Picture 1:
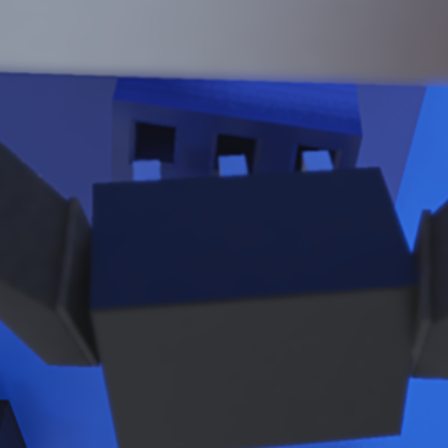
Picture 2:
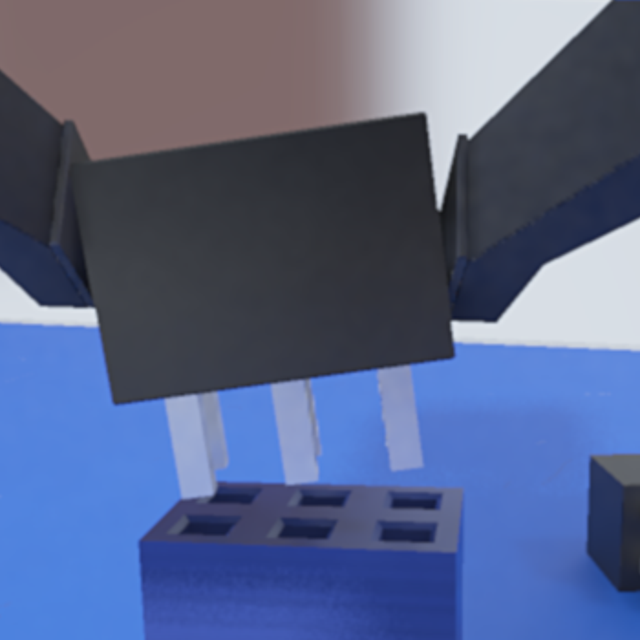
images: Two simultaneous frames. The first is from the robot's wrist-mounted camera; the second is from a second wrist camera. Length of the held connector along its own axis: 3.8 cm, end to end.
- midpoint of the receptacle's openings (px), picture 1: (230,192)
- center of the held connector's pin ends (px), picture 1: (233,204)
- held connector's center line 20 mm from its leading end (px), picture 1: (247,287)
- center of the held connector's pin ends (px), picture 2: (304,465)
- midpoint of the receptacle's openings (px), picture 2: (312,512)
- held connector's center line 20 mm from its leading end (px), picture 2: (280,301)
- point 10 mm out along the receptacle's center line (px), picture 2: (310,433)
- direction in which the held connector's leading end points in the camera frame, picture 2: [0.14, 0.97, 0.19]
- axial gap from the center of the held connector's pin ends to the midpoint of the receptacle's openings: 7 mm
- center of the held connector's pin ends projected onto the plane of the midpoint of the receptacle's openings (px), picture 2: (306,517)
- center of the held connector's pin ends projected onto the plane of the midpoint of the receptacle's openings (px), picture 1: (234,181)
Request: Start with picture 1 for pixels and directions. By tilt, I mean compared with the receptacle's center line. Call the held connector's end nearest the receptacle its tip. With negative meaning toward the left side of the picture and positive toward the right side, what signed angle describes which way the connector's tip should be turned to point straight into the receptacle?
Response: +7°
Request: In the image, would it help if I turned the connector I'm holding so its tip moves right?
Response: Yes
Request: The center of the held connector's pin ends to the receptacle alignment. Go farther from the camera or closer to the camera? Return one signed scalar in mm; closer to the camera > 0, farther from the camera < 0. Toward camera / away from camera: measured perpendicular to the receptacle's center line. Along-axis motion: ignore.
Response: -2
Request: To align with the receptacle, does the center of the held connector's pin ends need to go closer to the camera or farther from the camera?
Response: farther
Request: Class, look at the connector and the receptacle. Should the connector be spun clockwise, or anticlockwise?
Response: clockwise
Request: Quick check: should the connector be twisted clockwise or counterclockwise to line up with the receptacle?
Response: clockwise
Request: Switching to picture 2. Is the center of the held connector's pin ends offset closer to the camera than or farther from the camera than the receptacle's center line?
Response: closer
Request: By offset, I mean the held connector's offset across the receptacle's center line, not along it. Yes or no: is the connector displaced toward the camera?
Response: Yes
